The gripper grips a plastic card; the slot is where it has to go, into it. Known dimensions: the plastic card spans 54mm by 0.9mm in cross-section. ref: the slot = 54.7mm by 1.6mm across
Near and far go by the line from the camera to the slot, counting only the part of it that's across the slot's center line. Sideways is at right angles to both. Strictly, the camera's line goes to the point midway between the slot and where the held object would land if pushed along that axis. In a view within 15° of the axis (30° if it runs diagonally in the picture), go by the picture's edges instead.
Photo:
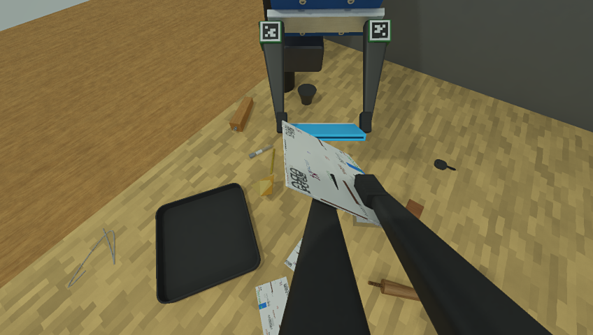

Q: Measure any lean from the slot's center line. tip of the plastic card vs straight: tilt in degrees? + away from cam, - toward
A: -2.4°
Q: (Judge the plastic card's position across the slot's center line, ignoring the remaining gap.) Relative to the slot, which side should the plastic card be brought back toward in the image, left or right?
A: Right
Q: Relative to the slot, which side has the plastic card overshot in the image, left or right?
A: Left
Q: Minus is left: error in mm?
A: -6.1 mm
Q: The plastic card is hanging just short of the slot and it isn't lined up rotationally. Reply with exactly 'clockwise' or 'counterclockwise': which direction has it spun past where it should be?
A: clockwise
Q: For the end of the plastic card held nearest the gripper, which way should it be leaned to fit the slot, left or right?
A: left
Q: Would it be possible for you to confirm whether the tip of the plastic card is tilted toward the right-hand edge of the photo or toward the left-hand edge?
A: It is tilted toward the left-hand edge.
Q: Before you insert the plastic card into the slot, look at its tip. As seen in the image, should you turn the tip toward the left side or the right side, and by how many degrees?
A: The right side, 5.2 degrees
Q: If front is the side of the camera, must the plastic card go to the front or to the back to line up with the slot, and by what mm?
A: To the back, 3.1 mm.
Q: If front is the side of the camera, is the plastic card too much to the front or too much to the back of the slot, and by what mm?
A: Too much to the front, 3.1 mm.
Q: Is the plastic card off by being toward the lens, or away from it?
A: Toward the lens, 3.1 mm.
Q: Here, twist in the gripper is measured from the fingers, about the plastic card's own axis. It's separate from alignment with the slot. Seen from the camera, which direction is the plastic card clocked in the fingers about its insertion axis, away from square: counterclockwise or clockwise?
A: clockwise
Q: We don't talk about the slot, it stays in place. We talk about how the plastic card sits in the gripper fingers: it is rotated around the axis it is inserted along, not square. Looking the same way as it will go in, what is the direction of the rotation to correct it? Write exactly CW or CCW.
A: CCW
